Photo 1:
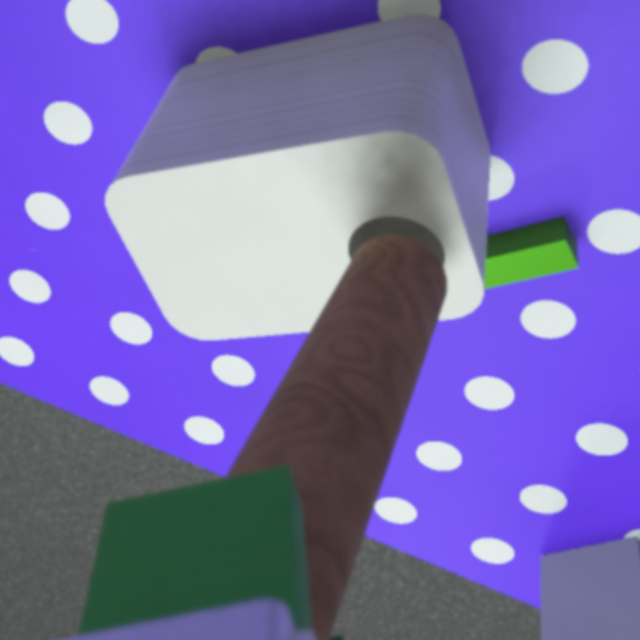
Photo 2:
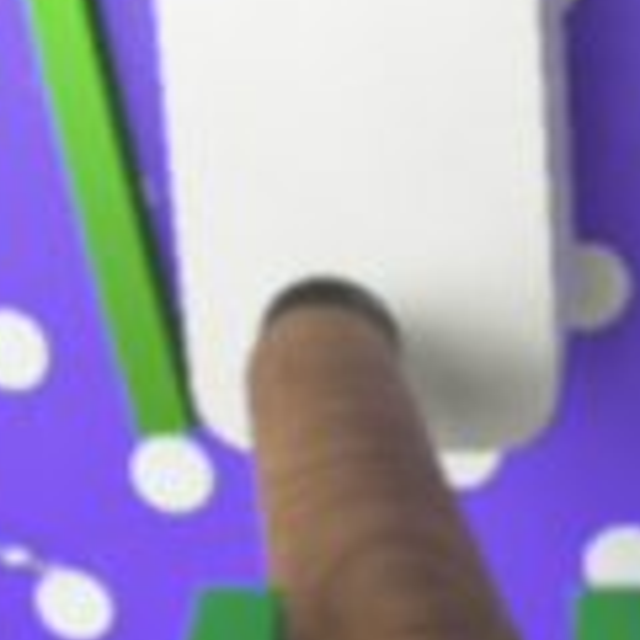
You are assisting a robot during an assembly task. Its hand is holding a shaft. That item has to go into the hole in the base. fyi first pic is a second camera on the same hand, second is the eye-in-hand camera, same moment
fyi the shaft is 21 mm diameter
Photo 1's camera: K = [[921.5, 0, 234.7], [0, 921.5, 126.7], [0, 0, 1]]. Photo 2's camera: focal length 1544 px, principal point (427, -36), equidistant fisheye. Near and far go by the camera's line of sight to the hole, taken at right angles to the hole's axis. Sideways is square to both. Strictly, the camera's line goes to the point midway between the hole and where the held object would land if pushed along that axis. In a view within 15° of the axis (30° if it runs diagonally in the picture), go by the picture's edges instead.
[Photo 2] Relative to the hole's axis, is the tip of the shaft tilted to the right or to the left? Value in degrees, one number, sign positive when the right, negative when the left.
-13.1

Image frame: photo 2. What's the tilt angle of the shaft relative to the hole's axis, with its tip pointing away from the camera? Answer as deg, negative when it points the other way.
10.6

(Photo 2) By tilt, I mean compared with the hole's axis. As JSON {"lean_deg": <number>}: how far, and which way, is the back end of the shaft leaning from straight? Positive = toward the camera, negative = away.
{"lean_deg": 10.6}

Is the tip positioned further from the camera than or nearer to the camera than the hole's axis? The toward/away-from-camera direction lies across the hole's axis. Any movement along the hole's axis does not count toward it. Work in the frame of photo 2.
further

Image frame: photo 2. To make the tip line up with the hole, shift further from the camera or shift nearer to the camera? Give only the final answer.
nearer

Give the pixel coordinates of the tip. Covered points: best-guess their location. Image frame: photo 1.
(397, 280)

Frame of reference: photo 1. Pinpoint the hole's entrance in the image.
(395, 254)

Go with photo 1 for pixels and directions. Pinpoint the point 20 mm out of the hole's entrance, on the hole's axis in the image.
(384, 319)

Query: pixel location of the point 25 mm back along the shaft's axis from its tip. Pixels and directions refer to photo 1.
(370, 340)

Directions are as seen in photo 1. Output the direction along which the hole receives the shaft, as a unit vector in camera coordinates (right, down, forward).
[0.25, -0.56, 0.79]

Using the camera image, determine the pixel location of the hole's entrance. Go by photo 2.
(329, 346)

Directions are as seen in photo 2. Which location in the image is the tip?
(320, 379)

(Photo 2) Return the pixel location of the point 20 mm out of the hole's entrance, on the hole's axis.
(298, 394)

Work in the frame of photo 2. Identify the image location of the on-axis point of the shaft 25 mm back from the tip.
(337, 441)

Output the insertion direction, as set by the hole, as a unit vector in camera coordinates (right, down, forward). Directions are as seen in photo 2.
[0.14, -0.08, 0.99]

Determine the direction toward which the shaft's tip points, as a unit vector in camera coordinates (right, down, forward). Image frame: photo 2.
[-0.15, -0.04, 0.99]

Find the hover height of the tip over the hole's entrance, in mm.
9.3

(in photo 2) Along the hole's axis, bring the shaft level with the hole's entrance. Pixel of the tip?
(334, 357)

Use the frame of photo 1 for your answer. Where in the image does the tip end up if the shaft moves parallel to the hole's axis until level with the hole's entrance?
(402, 251)

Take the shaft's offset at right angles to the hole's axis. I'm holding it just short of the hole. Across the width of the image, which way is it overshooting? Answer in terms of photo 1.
To the right.
